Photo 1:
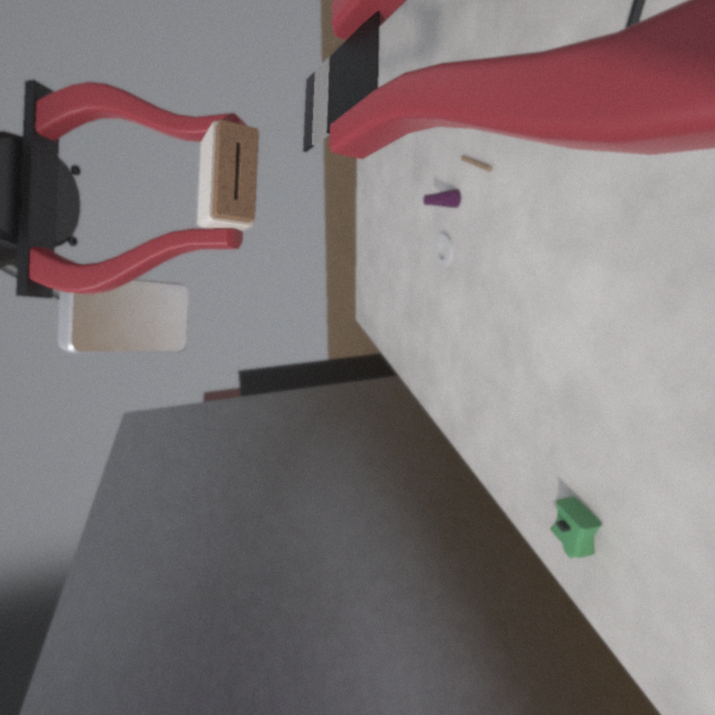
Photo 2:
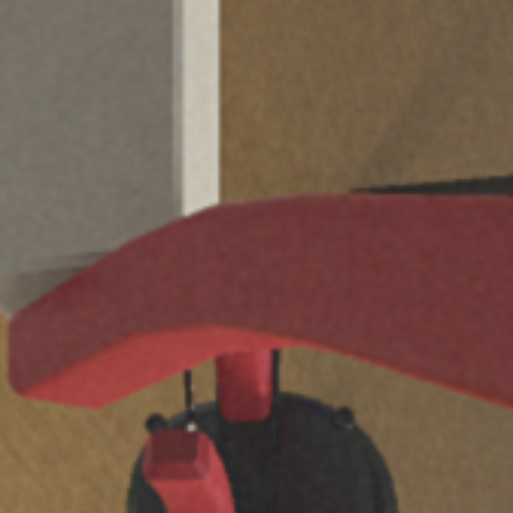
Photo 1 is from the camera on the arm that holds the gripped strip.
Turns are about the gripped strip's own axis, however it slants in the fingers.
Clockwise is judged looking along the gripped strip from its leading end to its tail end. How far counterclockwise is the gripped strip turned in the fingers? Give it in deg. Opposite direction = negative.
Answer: 6
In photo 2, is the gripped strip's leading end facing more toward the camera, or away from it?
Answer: Toward
